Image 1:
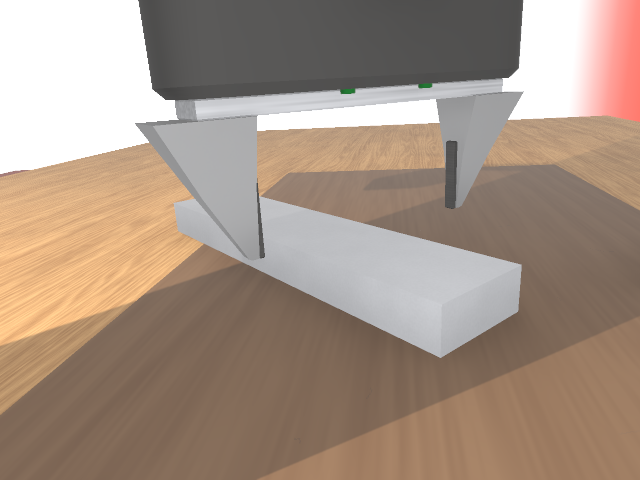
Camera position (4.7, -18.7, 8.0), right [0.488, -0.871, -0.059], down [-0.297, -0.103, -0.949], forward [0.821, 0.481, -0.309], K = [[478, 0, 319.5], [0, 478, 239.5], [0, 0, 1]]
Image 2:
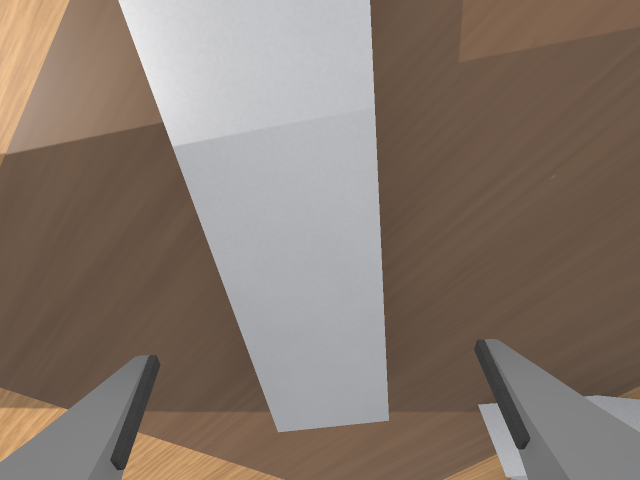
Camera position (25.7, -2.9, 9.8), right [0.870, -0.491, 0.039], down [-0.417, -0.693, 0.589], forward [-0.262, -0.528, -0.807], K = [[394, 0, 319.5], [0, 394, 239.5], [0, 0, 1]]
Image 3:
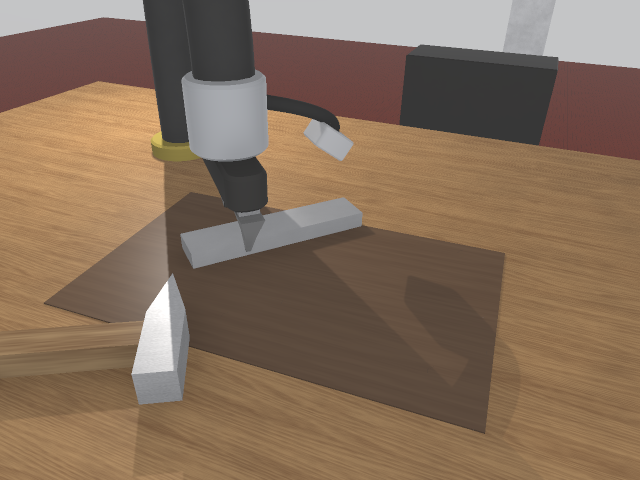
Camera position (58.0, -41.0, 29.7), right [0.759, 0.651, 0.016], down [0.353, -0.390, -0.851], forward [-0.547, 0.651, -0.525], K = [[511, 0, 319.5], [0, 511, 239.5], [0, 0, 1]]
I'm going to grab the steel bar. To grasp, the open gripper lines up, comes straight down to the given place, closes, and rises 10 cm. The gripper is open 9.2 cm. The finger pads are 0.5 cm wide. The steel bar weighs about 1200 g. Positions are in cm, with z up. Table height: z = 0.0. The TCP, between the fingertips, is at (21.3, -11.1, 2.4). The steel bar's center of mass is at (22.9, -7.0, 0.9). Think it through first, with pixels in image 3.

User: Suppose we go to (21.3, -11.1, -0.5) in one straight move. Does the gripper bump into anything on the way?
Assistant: Path of the gripper's tip: (236, 226) to (238, 250)
Height above the table: 2.4 cm to -0.5 cm
After 2.5 cm, a finger hits the table at (229, 225).
Answer: Yes
